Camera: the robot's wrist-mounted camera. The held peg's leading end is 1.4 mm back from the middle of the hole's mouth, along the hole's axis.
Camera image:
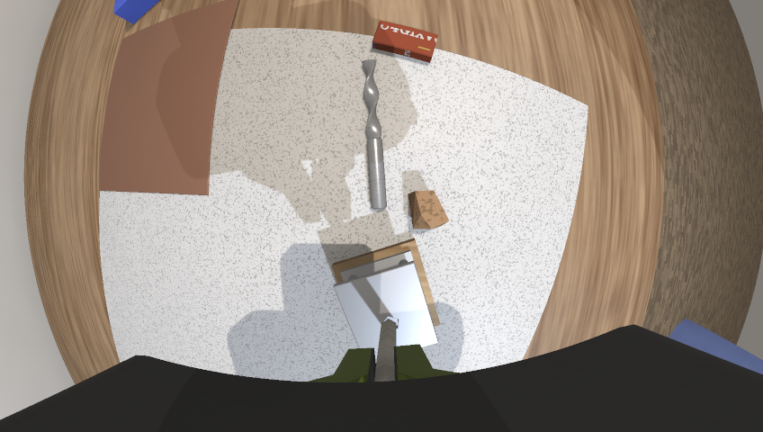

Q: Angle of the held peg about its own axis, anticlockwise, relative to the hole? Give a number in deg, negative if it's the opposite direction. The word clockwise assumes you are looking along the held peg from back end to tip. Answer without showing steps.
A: -13
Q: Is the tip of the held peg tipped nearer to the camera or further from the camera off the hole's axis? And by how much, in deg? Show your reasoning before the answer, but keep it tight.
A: Tip at (388, 325)
30 mm back along its center line: (386, 357)
If it were straight, that would be at (389, 362)
The difference has a component of 5.2 px nearer to the camera
At about 2.04 px/mm, that's 5.2 / 2.04 = 2.5 mm
Its back end leans asin(2.5 / 30) = 5° that way, so its tip points further from the camera
=> 5 deg further
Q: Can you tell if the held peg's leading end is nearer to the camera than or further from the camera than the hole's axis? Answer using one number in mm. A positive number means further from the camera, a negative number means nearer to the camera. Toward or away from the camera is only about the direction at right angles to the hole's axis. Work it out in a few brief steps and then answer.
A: Tip at (388, 325), hole at (390, 323)
Gap along the axis ≈ 1.4 mm
Pushed straight in, it lands at (388, 323)
Its miss has a component of 0.0 px further from the camera
Scale that way ≈ 1.78 px/mm
Offset = 0.0 / 1.78 = 0.0 mm
=> 0.0
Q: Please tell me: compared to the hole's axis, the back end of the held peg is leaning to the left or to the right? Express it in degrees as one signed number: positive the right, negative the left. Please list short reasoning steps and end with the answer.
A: Tip at (388, 325)
30 mm back along its center line: (386, 357)
If it were straight, that would be at (389, 362)
The difference has a component of 2.2 px to the left
At about 2.66 px/mm, that's 2.2 / 2.66 = 0.8 mm
Its back end leans asin(0.8 / 30) = 2° that way, so its tip points to the right
=> -2
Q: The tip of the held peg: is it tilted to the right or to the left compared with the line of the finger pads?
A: Right
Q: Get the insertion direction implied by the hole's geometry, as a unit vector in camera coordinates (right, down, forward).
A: [0.02, -0.12, 0.99]
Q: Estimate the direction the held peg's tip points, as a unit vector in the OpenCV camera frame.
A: [0.05, -0.03, 1.00]
